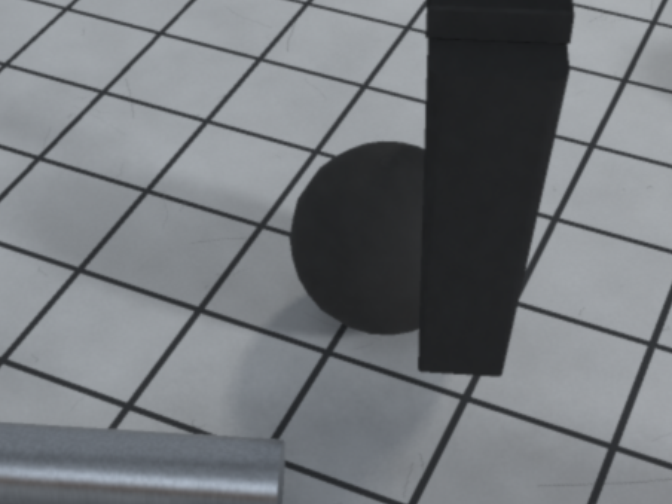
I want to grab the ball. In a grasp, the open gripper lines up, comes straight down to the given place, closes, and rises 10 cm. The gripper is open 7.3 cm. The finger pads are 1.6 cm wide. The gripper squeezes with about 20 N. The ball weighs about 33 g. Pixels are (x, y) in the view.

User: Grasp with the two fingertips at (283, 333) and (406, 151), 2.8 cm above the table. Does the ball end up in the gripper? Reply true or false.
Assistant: true
